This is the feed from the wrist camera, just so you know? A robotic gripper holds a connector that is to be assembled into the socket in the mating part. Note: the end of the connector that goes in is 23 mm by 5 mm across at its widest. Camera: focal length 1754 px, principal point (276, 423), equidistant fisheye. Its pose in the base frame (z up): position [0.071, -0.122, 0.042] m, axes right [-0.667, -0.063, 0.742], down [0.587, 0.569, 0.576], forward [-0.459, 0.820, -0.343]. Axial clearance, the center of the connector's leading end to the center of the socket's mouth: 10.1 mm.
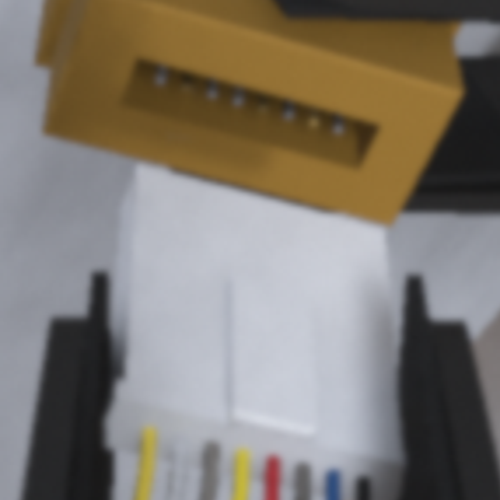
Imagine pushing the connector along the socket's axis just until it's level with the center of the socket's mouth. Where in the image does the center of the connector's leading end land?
(252, 146)
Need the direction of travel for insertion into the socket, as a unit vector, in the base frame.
[-0.73, 0.15, -0.67]
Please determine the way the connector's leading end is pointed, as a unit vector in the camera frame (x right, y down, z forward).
[-0.02, -0.73, 0.69]
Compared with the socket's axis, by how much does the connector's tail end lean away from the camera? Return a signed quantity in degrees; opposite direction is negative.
0
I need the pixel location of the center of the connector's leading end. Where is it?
(253, 215)
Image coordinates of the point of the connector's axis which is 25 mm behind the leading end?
(257, 418)
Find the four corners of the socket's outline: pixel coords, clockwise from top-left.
(137, 57), (381, 125), (359, 170), (118, 105)
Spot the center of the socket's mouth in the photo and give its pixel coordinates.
(250, 114)
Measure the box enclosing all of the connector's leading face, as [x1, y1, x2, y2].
[121, 161, 383, 266]
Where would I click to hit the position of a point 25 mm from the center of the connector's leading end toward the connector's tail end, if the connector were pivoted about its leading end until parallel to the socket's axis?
(257, 418)
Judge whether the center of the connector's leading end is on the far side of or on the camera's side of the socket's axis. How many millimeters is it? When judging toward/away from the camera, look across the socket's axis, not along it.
Far side, 3.7 mm
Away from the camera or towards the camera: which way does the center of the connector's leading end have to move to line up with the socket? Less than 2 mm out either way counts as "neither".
Towards
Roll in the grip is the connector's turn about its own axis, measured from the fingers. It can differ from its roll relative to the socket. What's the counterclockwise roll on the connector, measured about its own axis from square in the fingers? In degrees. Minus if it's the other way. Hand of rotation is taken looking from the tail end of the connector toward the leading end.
-18
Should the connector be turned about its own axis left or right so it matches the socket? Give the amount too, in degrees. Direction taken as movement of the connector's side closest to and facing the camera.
0 degrees
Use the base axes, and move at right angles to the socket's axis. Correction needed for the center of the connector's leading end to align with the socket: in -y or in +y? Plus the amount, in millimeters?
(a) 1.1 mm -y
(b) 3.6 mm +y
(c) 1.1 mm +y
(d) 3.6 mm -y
d
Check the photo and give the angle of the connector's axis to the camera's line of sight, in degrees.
40 degrees
